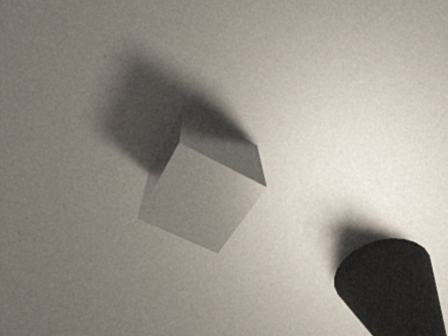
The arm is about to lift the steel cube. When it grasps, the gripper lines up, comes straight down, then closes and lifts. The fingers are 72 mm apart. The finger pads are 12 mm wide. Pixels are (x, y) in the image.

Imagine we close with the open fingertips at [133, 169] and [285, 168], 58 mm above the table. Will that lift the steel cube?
No
